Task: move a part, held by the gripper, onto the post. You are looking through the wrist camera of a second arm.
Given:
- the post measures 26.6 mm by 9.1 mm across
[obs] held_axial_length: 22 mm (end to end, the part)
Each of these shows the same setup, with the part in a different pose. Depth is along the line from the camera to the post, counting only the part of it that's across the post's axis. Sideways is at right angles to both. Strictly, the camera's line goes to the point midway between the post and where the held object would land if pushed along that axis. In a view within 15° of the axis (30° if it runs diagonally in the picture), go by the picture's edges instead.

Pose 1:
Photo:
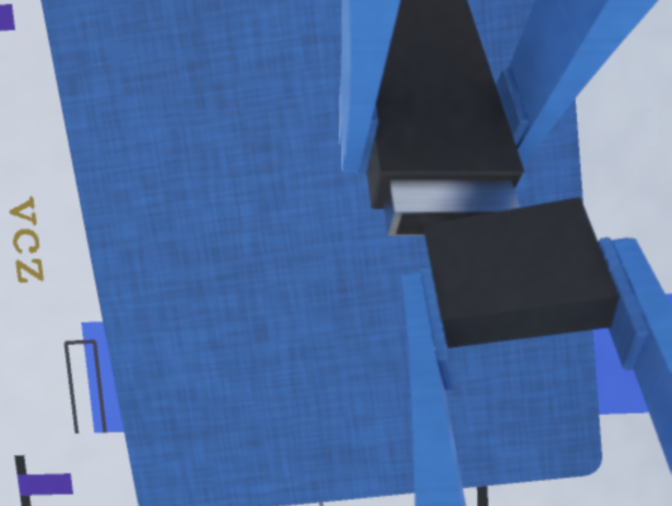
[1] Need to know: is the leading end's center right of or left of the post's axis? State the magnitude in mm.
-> right, 9.2 mm

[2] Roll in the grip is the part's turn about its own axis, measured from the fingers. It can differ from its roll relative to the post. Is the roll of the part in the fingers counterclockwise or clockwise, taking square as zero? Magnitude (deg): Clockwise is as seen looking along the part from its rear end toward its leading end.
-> 0 degrees

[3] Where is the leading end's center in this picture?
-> [499, 228]

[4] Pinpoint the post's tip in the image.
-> [452, 224]

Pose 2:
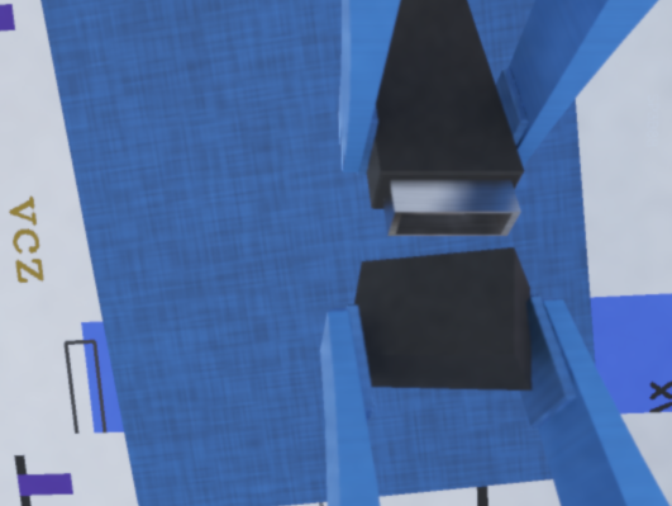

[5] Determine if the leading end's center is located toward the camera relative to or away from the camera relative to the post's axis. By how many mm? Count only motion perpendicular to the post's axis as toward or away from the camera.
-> away, 1.0 mm

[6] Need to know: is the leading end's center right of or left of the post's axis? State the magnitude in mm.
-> left, 4.0 mm

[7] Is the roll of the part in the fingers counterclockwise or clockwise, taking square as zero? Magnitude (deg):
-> counterclockwise, 30 degrees

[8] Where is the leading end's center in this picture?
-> [443, 272]

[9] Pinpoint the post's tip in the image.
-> [452, 224]

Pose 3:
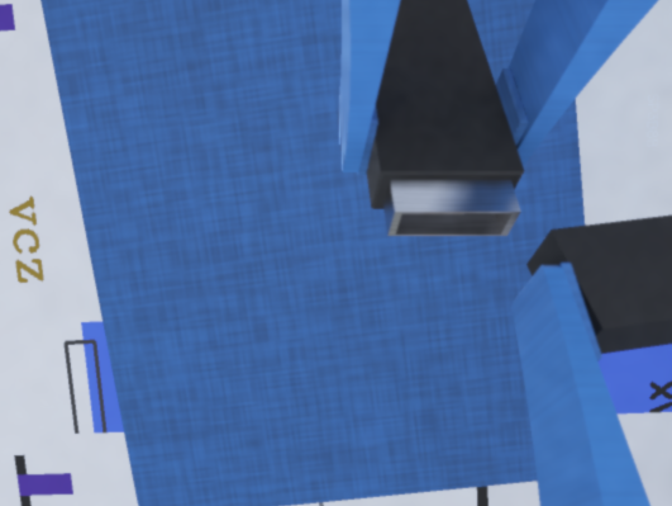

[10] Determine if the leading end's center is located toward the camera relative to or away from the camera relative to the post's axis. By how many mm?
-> away, 17.1 mm

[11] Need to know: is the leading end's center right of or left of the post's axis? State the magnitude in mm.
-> right, 28.4 mm

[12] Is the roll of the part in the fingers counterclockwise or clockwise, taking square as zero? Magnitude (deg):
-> 0 degrees

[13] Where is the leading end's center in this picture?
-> [605, 238]

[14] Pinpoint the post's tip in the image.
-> [452, 224]

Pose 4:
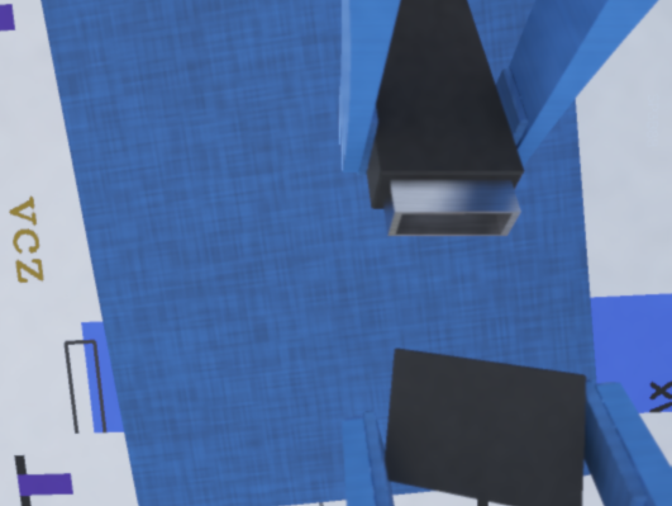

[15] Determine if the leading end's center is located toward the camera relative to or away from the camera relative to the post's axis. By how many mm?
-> toward, 2.1 mm

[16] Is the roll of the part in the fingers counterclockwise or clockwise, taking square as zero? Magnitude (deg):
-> counterclockwise, 4 degrees

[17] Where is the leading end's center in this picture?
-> [483, 360]

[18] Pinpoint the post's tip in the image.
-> [452, 224]

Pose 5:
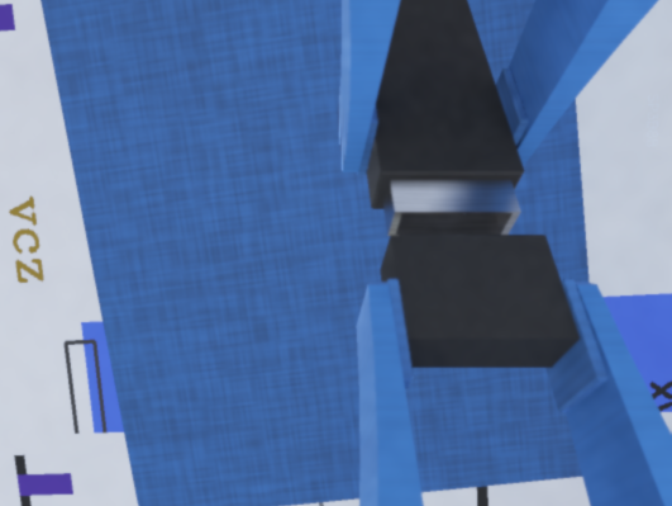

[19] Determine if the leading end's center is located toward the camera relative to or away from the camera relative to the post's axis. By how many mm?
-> 0.0 mm

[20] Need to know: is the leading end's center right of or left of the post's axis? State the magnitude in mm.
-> 0.0 mm

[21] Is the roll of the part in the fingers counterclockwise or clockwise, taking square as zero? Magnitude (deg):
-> 0 degrees

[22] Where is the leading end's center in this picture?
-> [459, 252]

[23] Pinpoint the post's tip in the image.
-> [452, 224]

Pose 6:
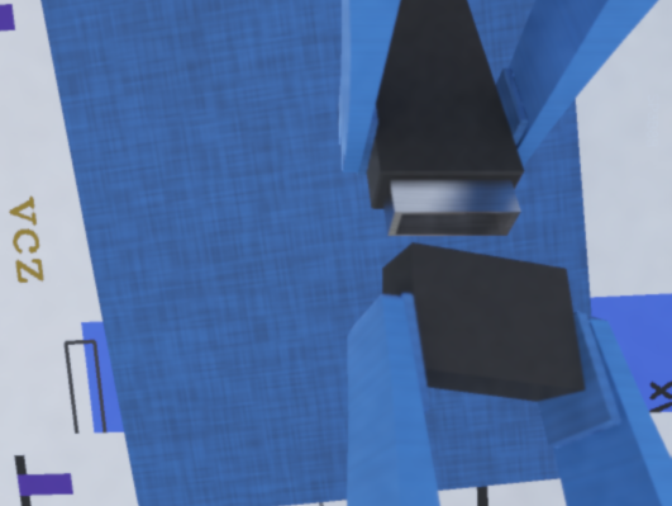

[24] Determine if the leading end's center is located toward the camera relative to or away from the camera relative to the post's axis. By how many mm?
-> toward, 6.4 mm

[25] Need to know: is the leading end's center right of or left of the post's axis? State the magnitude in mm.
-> right, 1.7 mm

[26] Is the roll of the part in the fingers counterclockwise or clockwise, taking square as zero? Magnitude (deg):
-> 0 degrees

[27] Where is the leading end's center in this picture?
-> [471, 267]

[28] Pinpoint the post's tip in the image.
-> [452, 224]

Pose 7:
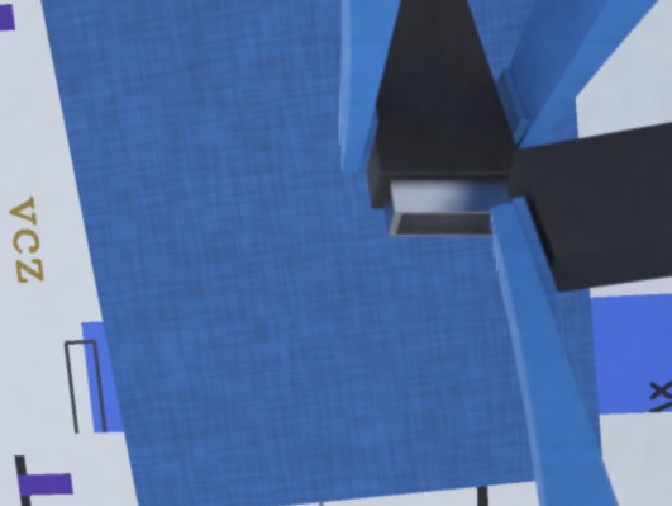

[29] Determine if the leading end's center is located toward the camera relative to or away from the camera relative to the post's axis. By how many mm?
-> toward, 11.5 mm

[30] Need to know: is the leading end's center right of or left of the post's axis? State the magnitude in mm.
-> right, 29.4 mm

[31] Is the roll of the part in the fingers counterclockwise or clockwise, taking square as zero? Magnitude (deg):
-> clockwise, 6 degrees

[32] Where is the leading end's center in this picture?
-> [598, 156]

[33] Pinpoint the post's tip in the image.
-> [452, 224]

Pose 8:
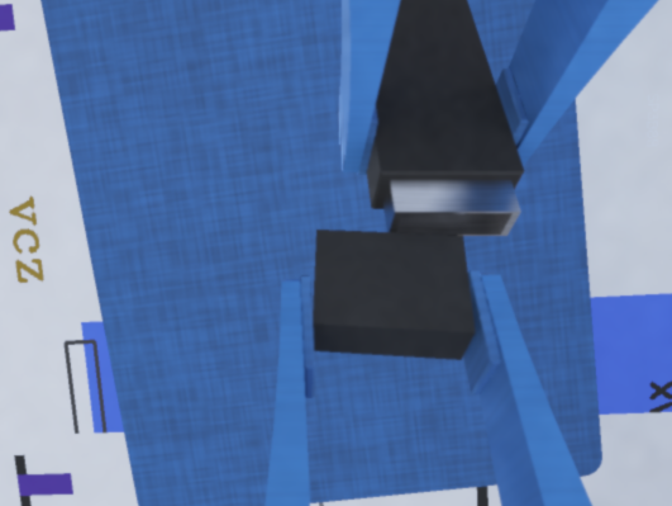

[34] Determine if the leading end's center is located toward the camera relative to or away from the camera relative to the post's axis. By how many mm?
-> away, 2.9 mm

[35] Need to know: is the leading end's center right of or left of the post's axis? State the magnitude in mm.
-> left, 15.1 mm

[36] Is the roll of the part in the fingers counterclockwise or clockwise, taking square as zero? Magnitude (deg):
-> 0 degrees

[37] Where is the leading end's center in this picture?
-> [385, 248]

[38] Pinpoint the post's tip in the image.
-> [452, 224]
